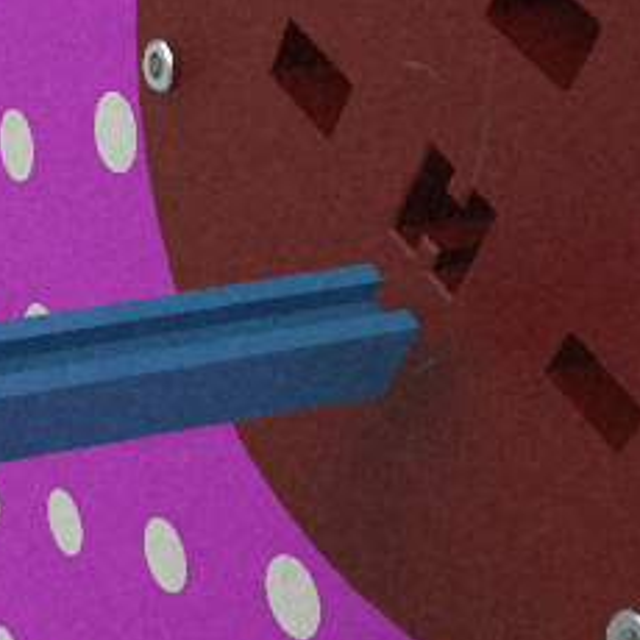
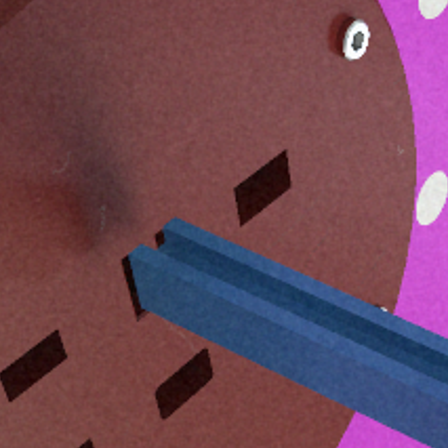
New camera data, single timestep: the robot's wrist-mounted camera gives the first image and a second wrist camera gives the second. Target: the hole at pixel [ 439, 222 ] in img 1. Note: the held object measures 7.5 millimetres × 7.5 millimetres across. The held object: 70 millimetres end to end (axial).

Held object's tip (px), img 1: [376, 329]
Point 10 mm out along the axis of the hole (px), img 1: [330, 244]
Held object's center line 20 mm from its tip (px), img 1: [151, 367]
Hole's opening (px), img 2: [156, 270]
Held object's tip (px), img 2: [158, 262]
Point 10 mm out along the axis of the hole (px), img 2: [221, 302]
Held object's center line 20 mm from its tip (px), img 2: [305, 331]
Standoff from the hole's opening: 5.7 mm
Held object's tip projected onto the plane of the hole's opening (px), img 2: [120, 244]
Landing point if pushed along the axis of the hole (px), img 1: [437, 316]

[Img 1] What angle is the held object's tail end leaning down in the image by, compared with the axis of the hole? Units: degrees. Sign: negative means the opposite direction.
-2.5

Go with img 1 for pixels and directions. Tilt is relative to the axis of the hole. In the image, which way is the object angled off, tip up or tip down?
Tip down

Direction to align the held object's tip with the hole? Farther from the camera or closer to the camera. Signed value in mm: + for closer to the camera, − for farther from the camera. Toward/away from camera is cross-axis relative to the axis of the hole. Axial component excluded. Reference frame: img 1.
2.3

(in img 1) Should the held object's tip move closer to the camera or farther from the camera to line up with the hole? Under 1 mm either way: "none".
Closer

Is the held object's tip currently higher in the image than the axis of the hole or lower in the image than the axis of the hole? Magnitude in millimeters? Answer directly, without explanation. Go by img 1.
7.3 mm lower
